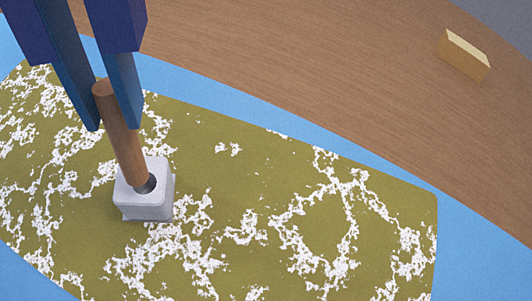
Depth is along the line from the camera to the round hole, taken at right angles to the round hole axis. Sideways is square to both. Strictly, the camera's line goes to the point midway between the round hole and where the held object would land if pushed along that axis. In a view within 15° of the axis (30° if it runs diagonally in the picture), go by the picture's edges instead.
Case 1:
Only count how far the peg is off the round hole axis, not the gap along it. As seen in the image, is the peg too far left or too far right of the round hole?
Too far left

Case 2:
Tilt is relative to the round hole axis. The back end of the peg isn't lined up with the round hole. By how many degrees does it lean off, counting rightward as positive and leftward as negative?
+5°

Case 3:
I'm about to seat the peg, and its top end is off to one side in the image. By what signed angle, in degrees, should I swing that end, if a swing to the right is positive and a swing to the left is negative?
-5°

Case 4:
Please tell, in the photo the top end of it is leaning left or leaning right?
right

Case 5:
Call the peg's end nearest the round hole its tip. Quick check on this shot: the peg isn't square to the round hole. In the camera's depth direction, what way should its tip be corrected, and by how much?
Away from the camera, 7°
